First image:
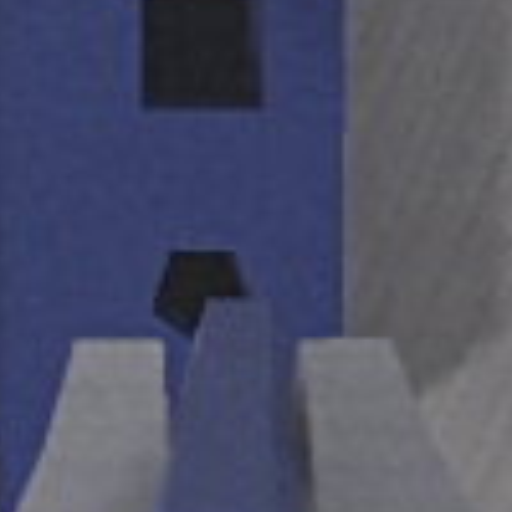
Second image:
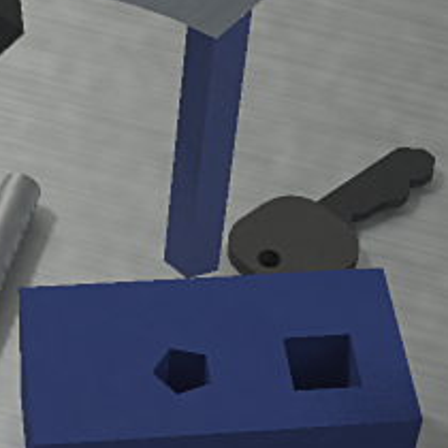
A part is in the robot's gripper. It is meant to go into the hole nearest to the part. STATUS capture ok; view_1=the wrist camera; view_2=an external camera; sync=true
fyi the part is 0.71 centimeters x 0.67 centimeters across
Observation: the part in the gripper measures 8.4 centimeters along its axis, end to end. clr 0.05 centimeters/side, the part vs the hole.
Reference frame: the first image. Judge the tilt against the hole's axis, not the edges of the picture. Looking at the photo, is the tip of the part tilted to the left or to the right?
To the right.
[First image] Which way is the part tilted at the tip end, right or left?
Right
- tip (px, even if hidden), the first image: (238, 341)
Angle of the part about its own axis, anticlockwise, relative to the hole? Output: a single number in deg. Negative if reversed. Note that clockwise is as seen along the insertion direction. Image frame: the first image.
0
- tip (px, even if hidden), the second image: (192, 262)
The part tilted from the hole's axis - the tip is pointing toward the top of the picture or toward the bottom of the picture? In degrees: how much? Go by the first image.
2° down
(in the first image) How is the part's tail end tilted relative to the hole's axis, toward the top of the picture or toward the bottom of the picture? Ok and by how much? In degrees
2° up
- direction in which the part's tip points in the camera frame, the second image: [-0.08, 0.68, 0.73]
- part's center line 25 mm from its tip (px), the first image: (234, 388)
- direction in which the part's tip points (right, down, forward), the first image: [0.13, -0.09, 0.99]
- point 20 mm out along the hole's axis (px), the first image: (221, 331)
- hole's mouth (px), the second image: (183, 370)
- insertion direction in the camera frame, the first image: [0.04, -0.12, 0.99]
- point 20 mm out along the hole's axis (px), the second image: (192, 271)
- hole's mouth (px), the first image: (202, 294)
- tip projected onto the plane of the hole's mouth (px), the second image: (181, 376)
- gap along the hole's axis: 23 mm
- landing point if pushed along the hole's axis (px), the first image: (215, 298)
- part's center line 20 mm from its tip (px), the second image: (206, 137)
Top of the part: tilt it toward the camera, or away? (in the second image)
Toward
